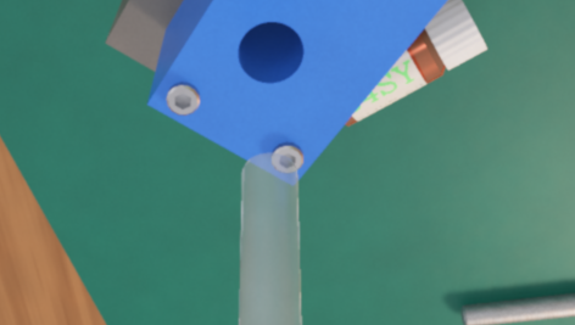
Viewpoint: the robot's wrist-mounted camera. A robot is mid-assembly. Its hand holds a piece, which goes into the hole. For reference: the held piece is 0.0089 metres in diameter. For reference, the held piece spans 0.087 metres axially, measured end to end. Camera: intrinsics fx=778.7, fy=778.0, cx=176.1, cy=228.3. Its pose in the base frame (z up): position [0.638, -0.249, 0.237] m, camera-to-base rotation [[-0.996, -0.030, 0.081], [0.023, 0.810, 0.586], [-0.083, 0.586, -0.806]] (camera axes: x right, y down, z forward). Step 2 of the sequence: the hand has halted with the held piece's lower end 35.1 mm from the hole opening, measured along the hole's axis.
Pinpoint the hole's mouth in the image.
[270, 53]
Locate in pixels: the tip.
[269, 168]
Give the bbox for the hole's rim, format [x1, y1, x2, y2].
[238, 21, 303, 83]
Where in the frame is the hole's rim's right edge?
[303, 51]
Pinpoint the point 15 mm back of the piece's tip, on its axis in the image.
[269, 247]
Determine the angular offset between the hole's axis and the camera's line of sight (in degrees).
23
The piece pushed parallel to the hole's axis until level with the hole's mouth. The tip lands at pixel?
[267, 75]
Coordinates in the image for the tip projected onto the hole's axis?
[273, 143]
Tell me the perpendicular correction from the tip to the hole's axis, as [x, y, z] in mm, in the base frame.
[-0.5, -4.6, 0.0]
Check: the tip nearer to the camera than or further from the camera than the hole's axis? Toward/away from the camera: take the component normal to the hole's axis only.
further
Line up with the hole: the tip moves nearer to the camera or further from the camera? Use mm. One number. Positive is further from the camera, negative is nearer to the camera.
-4.6
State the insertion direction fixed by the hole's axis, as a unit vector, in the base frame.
[0.00, 0.00, -1.00]
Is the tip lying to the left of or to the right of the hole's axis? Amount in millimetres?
0.8 mm left
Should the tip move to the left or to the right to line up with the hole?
right
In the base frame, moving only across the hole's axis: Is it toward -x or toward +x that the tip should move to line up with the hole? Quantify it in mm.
0.5 mm -x
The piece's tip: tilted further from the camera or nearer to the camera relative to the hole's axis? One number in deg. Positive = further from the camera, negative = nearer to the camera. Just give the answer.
-22
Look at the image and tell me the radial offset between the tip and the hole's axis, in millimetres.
4.7
